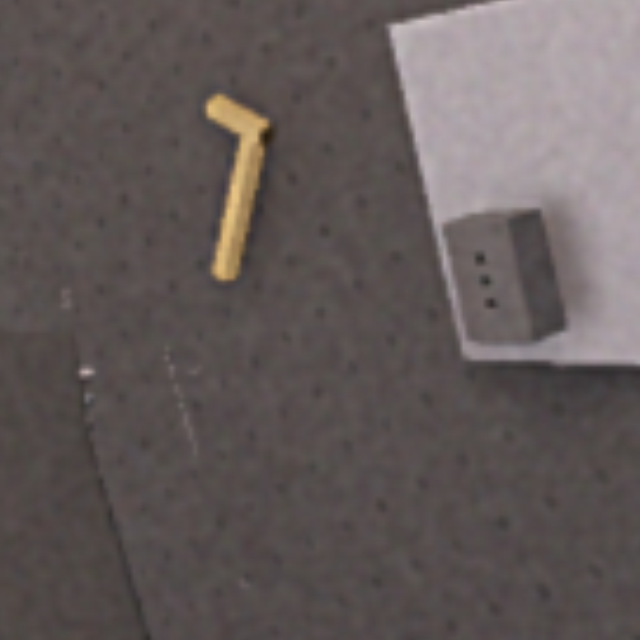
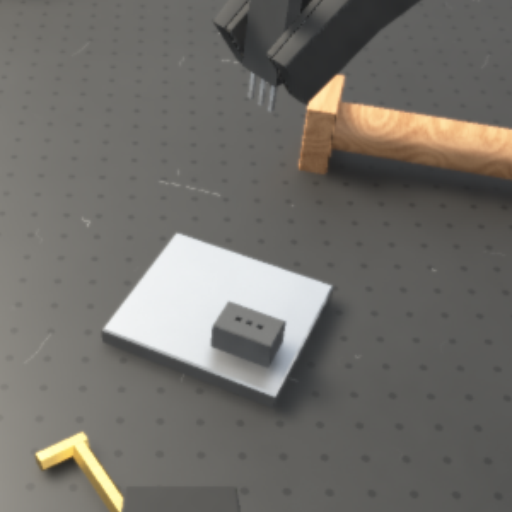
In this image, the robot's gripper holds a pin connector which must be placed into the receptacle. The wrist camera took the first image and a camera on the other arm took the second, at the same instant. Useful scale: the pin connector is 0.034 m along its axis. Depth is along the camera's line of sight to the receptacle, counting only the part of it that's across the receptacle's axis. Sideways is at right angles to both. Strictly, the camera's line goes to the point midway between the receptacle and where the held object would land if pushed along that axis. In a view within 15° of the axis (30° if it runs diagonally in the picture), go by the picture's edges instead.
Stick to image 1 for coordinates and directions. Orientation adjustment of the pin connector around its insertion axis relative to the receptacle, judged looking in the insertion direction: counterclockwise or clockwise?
counterclockwise

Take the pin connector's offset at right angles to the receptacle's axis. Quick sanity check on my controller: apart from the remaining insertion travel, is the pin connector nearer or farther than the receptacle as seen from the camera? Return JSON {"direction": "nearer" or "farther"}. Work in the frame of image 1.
{"direction": "farther"}

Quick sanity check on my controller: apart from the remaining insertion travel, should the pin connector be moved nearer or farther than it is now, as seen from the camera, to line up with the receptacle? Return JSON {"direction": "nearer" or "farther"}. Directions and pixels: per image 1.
{"direction": "nearer"}

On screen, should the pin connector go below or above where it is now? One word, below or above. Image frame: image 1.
below

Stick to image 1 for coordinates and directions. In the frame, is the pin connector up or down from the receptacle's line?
It's up from the line in the frame.

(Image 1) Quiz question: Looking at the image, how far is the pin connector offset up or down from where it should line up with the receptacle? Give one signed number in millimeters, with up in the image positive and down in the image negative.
+4 mm
